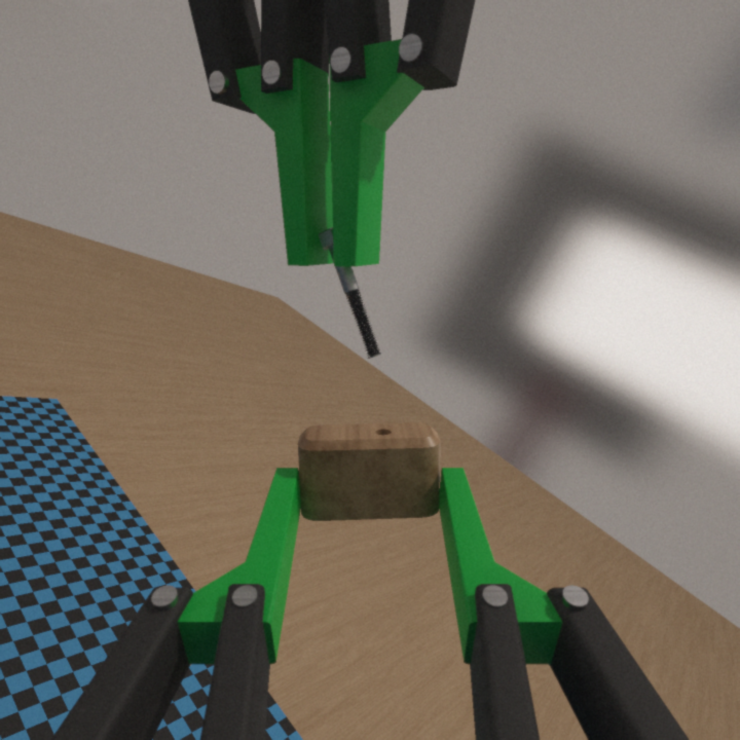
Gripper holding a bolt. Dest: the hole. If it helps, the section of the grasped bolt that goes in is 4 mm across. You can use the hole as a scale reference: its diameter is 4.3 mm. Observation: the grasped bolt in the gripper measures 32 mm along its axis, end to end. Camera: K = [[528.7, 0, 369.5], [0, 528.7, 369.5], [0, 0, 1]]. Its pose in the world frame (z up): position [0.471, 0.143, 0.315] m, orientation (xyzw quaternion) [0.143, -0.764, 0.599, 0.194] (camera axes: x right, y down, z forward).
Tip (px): (375, 356)
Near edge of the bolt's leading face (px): (374, 356)
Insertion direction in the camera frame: [0.01, 0.97, 0.24]

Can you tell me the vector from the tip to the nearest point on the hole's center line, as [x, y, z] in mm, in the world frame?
[-1.7, -2.4, 0.9]
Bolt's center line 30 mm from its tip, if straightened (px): (373, 229)
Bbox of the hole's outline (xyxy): [375, 429, 391, 435]

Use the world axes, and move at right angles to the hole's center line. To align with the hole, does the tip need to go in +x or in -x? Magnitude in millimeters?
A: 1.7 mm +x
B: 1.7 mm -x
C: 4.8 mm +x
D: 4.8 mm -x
B

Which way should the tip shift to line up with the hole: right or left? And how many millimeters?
Right, 1.9 mm

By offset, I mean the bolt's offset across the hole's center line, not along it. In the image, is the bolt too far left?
Yes
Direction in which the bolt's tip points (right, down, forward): [0.33, 0.94, 0.07]
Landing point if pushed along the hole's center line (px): (375, 435)
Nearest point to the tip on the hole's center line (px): (382, 354)

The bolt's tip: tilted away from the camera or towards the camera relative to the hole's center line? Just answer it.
Towards

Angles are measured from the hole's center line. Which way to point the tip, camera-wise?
Away from the camera.

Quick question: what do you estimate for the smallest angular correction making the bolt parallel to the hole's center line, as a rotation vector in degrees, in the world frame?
[-9, -19, 5]
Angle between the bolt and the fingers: 21°
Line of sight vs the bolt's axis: 87°
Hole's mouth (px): (383, 432)
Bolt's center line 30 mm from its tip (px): (333, 239)
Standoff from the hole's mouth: 20.7 mm

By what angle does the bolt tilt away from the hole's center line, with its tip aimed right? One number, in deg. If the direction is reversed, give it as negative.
19
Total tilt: 21°
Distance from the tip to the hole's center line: 3.1 mm
